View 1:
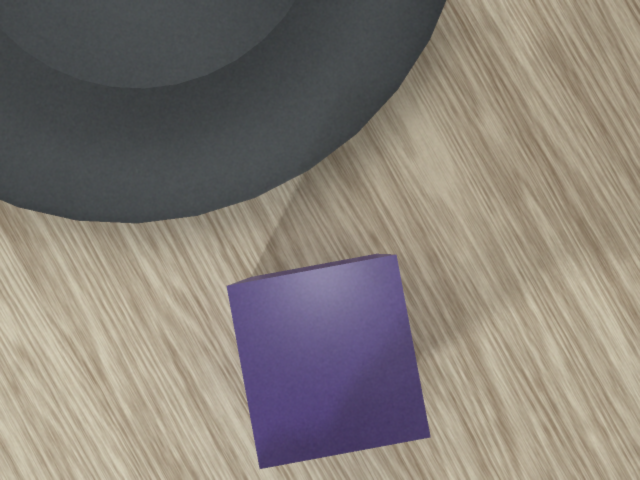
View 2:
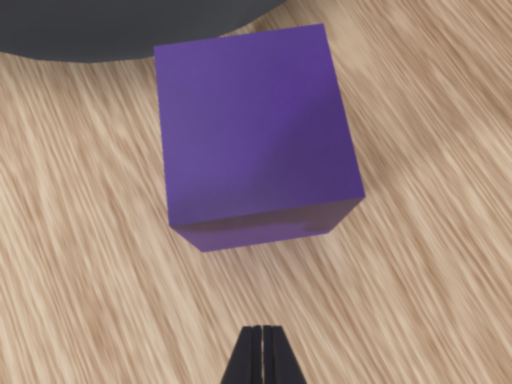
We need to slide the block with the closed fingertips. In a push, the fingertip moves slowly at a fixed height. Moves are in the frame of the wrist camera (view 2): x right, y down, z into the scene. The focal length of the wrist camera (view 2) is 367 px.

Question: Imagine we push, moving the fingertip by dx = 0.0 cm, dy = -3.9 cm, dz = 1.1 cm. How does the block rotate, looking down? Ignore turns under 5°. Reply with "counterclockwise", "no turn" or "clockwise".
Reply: no turn
